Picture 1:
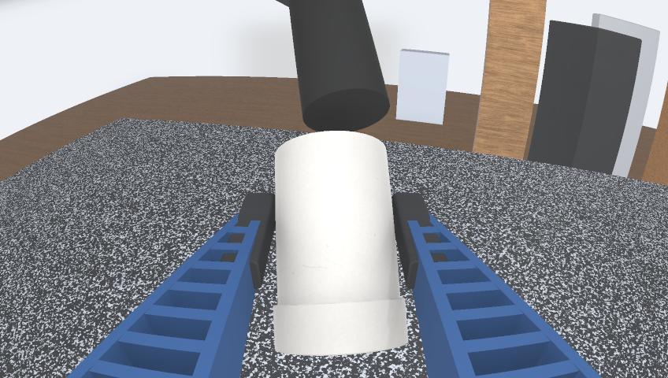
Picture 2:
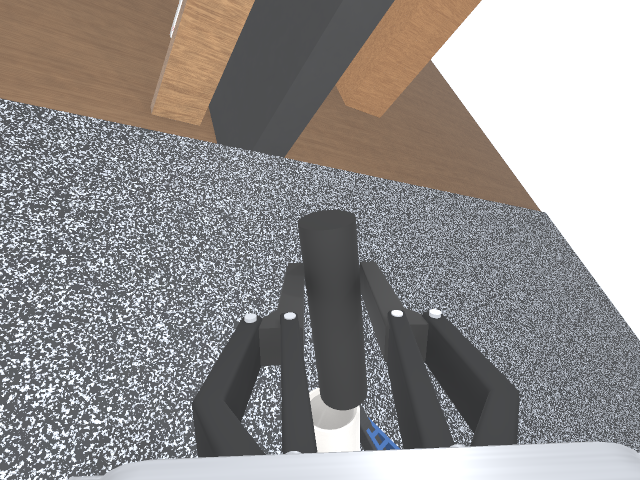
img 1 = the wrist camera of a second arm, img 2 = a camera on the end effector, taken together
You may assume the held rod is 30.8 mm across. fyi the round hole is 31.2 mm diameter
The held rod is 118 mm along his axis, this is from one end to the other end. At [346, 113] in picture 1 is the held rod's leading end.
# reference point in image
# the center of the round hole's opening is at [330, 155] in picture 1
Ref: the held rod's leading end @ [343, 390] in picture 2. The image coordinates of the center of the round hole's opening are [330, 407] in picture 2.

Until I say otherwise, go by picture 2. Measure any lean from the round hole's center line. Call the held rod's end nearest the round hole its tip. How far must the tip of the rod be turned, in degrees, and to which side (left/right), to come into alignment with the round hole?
4 degrees, left
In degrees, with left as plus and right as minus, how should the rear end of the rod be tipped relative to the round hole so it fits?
-4°
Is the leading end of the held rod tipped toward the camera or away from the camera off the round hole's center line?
Away
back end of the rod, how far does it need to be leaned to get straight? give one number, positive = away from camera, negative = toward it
+4°
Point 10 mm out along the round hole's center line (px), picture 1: [329, 130]
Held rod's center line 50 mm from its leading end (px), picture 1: [326, 12]
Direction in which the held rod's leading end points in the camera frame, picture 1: [0.15, 0.94, -0.31]
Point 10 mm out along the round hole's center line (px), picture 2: [329, 394]
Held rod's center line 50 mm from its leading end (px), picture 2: [337, 326]
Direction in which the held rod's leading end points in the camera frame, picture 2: [0.10, 0.93, 0.36]
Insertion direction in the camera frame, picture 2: [0.03, 0.95, 0.30]
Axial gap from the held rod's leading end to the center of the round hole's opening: 13 mm
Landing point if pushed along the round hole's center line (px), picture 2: [343, 406]
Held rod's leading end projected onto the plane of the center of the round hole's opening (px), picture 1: [349, 147]
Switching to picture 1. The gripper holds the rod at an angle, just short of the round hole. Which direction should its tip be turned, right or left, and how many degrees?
Left, 5 degrees
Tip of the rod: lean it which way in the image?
Left
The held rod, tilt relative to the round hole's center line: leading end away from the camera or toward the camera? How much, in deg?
0°
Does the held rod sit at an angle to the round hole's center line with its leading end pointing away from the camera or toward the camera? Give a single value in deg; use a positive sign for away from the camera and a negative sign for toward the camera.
0
